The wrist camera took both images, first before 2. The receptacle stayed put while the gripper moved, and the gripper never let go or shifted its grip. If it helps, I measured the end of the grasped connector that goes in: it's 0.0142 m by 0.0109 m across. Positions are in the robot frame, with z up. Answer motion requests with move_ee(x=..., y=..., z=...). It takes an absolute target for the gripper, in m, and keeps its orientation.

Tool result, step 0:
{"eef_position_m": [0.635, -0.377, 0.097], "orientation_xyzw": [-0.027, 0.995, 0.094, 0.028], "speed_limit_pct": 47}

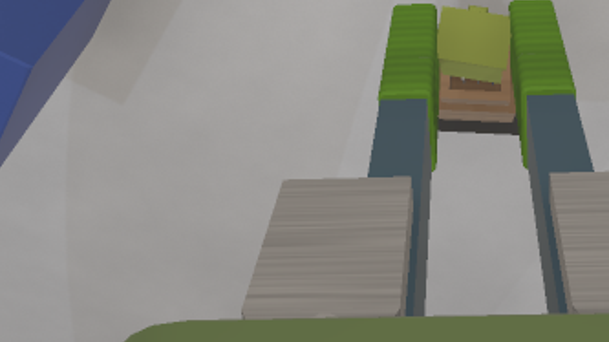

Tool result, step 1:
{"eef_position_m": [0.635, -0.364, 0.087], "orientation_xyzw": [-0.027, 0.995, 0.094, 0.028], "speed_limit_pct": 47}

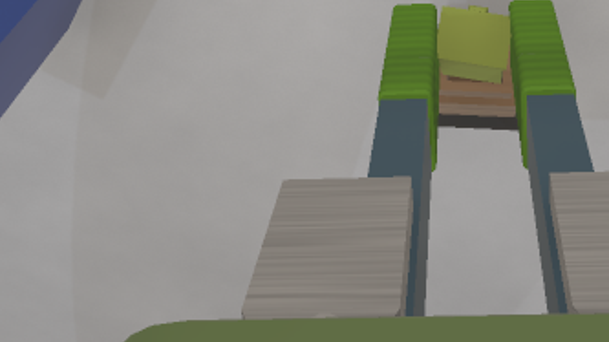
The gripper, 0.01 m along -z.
move_ee(x=0.635, y=-0.364, z=0.077)
